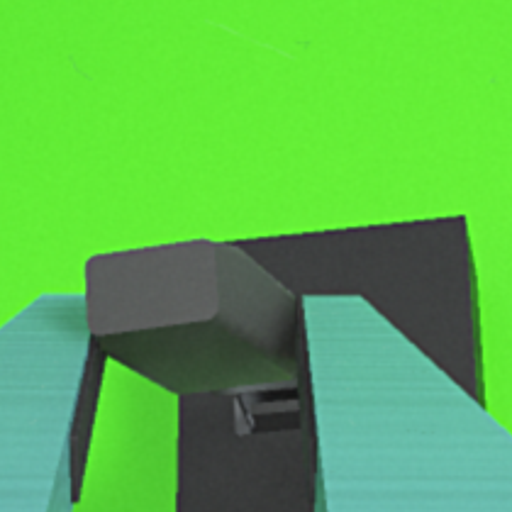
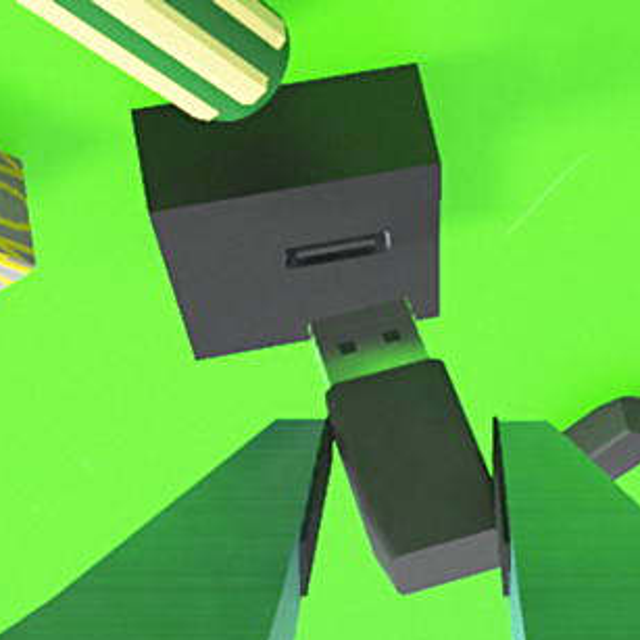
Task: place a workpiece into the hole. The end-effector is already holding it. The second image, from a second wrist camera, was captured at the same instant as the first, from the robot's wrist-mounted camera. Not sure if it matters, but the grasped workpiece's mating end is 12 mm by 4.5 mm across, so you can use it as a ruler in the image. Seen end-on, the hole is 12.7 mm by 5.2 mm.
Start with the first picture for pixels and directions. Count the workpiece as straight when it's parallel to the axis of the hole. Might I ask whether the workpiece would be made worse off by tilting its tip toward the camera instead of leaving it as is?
No
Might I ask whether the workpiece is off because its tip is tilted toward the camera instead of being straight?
No
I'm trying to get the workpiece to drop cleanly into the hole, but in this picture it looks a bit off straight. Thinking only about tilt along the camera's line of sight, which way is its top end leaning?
Toward the camera
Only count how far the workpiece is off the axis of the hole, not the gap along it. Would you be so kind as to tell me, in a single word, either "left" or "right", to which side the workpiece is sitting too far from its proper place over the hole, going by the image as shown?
left
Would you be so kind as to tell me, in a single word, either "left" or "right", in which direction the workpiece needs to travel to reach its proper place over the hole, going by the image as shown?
right
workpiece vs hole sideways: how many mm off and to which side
0.9 mm, left
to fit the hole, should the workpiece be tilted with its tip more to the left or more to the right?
left
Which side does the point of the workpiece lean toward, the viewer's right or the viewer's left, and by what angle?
The viewer's right, 10.6°
